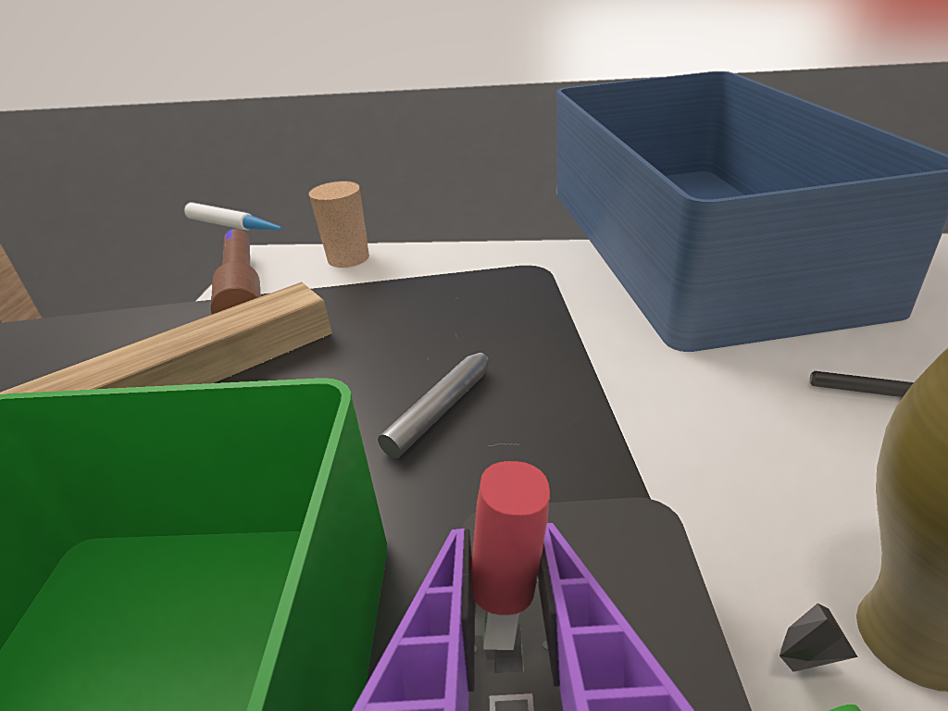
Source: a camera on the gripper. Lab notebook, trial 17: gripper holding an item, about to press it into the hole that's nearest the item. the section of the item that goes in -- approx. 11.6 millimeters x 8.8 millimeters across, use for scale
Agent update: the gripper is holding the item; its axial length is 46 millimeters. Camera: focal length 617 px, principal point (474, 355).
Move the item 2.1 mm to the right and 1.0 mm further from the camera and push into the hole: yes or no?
No. Tilt the item's upper end 7° to the left, pivoting on its tip. Then make that move, and slide it straight in.
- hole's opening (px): (507, 647)
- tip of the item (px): (497, 625)
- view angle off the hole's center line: 30°
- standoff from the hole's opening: 11.3 mm
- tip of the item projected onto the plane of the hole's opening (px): (499, 652)
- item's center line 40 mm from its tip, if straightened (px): (486, 508)
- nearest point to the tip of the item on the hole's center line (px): (505, 621)
